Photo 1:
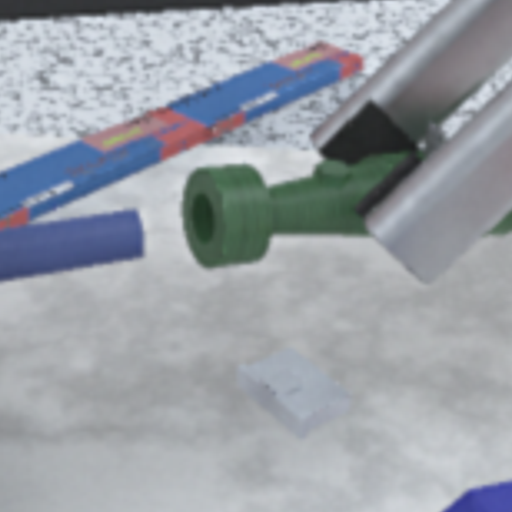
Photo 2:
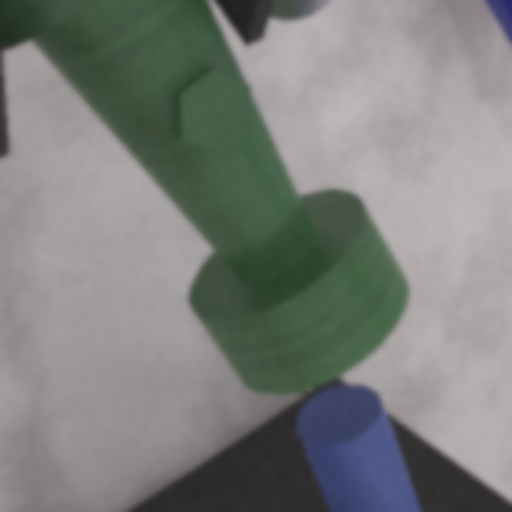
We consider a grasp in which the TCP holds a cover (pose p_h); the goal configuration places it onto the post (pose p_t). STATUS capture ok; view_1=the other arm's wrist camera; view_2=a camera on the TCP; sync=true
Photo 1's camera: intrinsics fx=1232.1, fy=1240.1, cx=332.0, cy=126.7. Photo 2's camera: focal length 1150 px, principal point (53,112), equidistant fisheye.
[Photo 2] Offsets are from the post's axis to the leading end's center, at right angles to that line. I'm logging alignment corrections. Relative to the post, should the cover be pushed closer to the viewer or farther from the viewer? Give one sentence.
It should be pushed farther from the viewer.

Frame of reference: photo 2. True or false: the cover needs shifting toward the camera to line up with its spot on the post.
False

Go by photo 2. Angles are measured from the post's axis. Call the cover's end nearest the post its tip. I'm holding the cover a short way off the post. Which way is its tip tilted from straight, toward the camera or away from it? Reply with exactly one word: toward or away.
toward

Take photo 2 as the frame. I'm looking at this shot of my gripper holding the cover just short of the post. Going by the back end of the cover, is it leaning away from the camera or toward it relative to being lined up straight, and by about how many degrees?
Away from the camera, 4°

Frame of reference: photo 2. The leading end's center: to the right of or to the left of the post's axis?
Right

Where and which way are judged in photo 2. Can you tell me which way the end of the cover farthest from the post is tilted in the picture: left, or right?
Left

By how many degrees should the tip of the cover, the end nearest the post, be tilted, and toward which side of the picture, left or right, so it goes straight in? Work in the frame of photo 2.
10° to the left
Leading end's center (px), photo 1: (202,218)
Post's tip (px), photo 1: (138,233)
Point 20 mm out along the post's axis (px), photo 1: (232,218)
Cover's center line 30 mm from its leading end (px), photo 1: (327,204)
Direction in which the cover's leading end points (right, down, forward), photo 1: [-0.85, 0.06, -0.53]
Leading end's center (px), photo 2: (322,327)
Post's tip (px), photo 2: (339,413)
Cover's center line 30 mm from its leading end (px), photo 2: (178,102)
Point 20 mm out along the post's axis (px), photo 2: (286,277)
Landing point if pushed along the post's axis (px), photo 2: (355,414)
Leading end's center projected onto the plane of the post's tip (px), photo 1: (139,228)

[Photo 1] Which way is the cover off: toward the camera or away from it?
Toward the camera, 1.9 mm.
